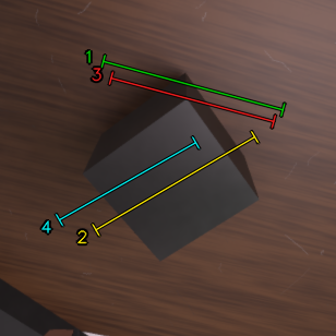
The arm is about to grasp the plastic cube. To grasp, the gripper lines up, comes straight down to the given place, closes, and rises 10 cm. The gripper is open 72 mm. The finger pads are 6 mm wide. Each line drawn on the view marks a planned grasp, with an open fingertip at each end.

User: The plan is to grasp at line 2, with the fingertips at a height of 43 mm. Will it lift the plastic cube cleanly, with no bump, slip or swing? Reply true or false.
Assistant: true
